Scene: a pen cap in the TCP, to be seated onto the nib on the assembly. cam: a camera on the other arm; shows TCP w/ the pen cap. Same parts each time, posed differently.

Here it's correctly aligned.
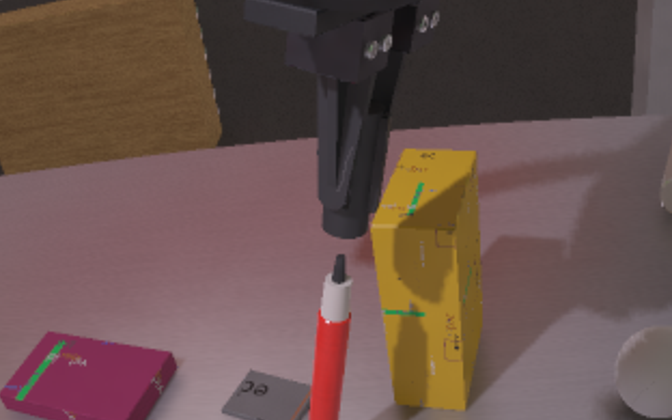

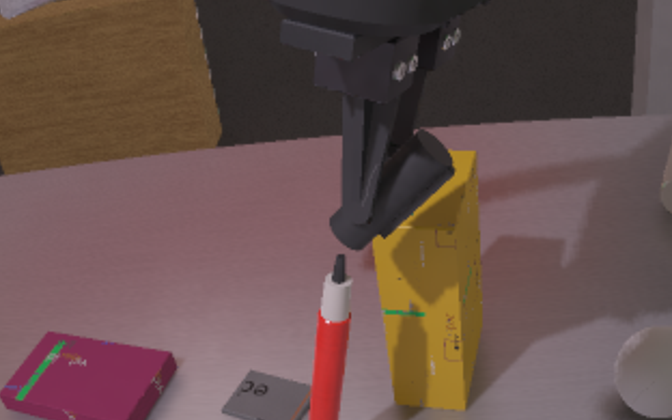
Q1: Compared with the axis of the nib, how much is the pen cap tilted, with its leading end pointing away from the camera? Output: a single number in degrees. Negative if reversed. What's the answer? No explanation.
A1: 2.9
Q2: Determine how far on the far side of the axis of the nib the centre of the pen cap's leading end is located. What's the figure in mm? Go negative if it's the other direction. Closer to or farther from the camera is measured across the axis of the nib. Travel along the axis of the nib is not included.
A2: 3.1
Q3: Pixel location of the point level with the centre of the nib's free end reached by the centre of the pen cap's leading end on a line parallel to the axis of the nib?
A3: (344, 251)
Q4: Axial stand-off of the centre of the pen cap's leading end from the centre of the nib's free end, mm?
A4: 6.8 mm

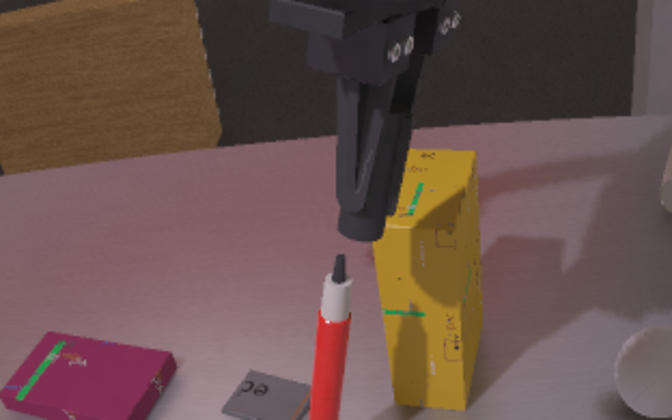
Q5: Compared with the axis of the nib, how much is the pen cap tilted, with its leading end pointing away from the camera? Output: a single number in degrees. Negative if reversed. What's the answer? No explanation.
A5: -4.9
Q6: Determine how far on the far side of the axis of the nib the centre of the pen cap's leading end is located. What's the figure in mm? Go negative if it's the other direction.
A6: -2.1
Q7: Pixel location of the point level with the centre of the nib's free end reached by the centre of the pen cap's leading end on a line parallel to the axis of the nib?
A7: (356, 261)
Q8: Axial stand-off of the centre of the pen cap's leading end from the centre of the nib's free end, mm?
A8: 11.3 mm
